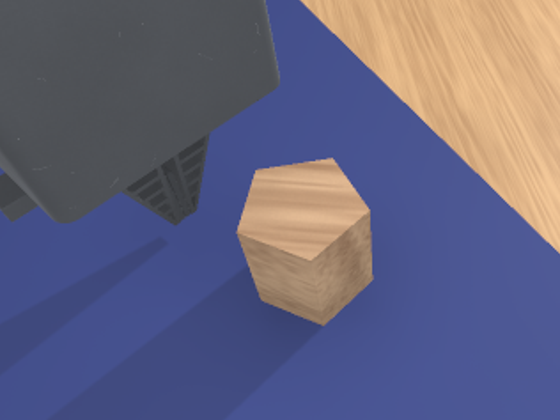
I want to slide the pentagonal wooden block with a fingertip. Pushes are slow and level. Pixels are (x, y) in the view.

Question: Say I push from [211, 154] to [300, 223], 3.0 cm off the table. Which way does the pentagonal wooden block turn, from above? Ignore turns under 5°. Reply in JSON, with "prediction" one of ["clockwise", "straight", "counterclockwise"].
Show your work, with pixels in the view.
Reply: In the view, it goes mostly right.
The center of mass is at [308, 242]. Projected to the push's height, it's at [306, 228].
The push's line passes through the center of mass.
Pushing right, through the center of mass, slides it with almost no turn.
Answer: {"prediction": "straight"}
